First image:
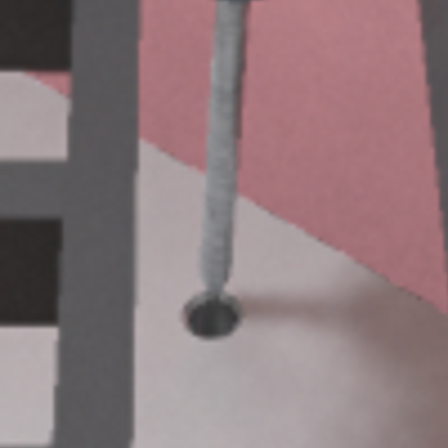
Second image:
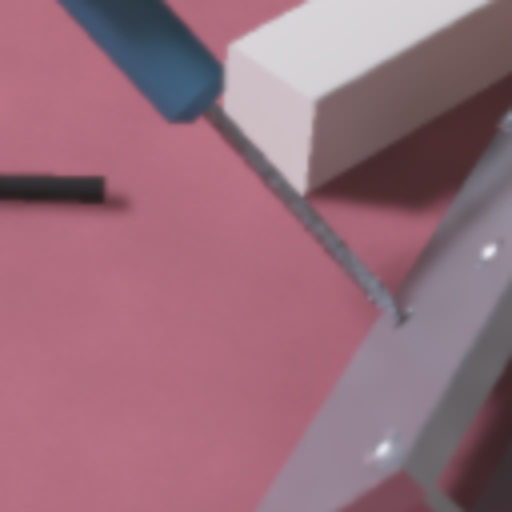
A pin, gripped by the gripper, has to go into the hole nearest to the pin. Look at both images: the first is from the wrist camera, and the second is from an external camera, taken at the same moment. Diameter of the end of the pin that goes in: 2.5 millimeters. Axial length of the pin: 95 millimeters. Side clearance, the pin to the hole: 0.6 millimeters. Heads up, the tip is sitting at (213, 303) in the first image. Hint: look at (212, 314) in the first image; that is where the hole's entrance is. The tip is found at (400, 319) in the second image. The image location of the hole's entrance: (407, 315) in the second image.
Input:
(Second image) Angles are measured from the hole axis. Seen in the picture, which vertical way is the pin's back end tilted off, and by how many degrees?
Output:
Up, 3.8°
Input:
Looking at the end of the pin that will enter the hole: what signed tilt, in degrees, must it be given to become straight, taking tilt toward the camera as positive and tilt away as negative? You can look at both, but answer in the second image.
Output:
-5.7°
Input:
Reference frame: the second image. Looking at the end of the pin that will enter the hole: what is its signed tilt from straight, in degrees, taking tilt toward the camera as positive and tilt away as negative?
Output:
5.7°
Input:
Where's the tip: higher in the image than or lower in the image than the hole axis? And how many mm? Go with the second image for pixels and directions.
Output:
lower, 0.9 mm
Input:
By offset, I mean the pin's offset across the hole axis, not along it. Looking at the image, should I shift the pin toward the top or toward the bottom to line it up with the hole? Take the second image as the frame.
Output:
Shift it toward the top of the image.
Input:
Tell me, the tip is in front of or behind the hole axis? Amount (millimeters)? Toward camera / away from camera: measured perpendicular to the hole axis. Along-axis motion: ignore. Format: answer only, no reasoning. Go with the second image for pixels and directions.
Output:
behind, 0.1 mm
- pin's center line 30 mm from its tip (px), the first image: (231, 24)
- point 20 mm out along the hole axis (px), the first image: (195, 121)
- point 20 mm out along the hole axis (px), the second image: (291, 204)
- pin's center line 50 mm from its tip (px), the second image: (125, 17)
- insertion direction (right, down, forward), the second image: [0.72, 0.65, 0.23]
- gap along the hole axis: 0.2 mm
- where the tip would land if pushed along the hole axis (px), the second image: (401, 320)
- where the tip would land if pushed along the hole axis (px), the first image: (213, 305)
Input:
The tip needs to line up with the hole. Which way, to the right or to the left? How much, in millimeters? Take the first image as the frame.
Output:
left, 0.1 mm
